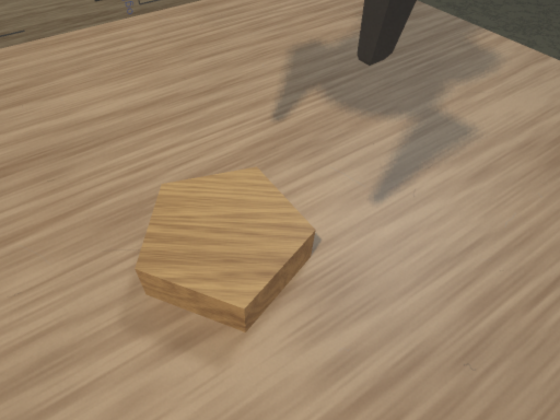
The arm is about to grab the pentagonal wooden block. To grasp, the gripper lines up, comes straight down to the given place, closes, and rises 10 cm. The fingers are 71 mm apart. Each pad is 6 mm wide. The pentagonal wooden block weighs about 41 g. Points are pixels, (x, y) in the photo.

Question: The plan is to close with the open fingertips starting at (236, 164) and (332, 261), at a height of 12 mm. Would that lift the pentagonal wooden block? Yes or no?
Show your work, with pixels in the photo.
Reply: Way in: clear.
The fingers overlap it by 8 mm from their tips.
Width at the pads: 47 mm
Once gripped, the pads press on it about 20° from head-on.
Weight: about 41 g
Center of mass: (224, 239), 30 mm horizontally from the middle of where it's gripped
The pads can hold that.
Answer: Yes
